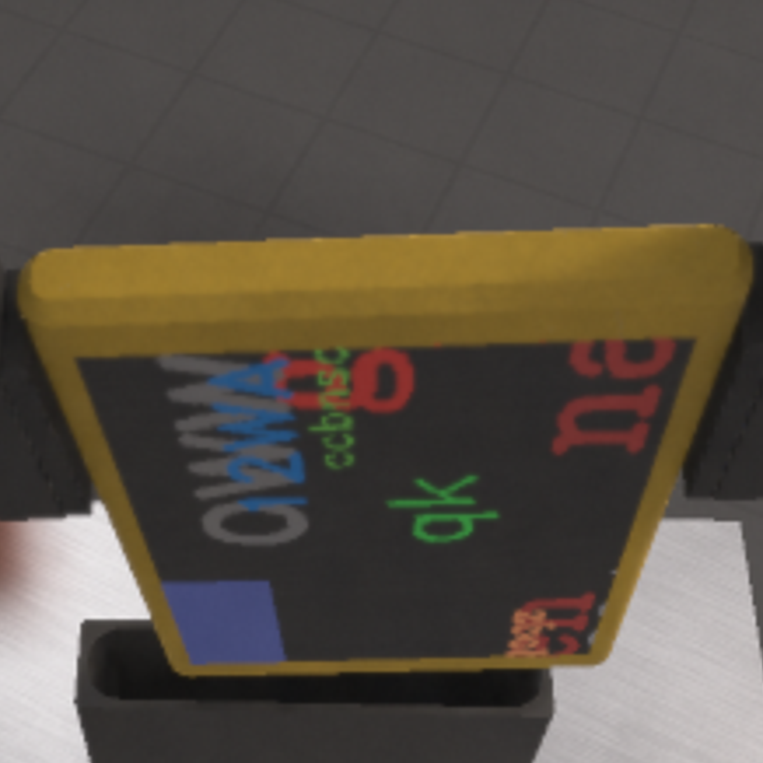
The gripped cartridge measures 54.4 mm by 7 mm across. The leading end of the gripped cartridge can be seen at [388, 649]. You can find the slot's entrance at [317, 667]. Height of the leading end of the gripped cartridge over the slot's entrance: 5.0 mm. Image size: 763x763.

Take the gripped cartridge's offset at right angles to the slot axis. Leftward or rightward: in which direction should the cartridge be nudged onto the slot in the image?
Leftward
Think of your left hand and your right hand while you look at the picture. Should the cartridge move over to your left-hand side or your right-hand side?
It should move over to the left-hand side.
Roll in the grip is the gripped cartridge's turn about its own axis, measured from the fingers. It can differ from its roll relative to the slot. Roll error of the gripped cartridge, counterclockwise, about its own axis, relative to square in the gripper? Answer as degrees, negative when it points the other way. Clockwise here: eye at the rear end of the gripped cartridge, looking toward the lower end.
0
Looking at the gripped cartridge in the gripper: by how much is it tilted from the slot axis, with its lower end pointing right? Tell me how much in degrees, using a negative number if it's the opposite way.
5
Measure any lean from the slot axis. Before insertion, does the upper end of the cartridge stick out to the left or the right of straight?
left
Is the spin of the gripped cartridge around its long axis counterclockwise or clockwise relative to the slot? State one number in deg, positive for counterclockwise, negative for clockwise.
0
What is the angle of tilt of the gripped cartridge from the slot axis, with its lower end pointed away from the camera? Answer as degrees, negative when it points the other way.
8
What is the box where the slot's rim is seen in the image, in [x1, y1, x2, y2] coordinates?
[89, 628, 541, 707]
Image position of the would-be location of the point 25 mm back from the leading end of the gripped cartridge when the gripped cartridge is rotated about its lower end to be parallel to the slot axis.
[410, 524]
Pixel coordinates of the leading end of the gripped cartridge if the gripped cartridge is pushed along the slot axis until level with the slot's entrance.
[385, 670]
